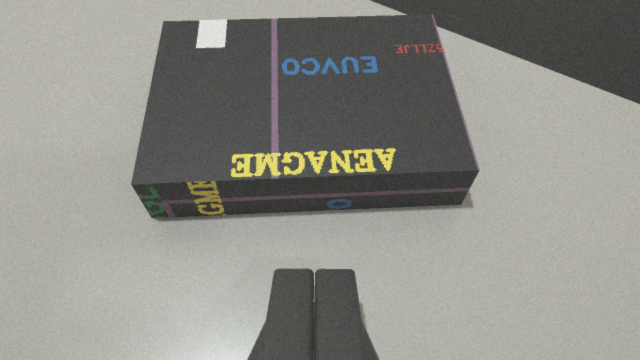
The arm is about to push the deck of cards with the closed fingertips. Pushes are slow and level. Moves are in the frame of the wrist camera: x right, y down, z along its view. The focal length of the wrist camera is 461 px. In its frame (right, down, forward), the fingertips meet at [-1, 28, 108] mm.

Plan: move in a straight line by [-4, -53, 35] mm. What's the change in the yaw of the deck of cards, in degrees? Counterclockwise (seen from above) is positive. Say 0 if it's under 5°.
0

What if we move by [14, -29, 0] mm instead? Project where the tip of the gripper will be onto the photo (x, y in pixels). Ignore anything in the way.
[375, 177]
